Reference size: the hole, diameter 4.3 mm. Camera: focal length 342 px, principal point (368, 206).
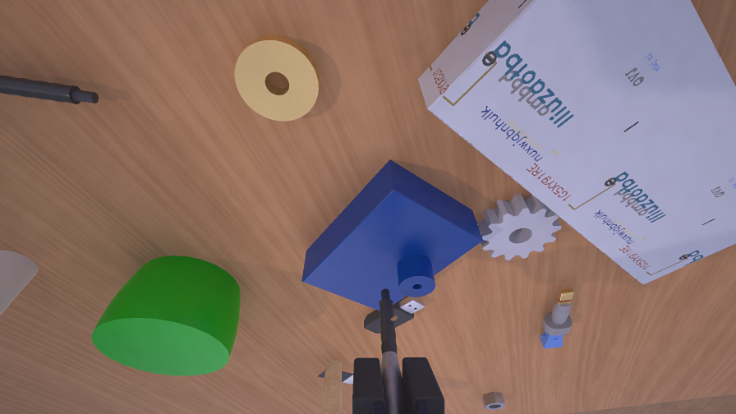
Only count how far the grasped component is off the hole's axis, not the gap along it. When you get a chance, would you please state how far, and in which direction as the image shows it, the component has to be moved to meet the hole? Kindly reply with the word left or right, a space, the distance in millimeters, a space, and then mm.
right 15 mm
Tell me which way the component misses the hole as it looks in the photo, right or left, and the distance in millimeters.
Left, 15 millimeters
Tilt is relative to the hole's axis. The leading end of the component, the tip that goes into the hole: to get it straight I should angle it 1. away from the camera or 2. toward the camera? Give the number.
2
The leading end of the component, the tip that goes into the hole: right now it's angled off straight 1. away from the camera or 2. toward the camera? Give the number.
1
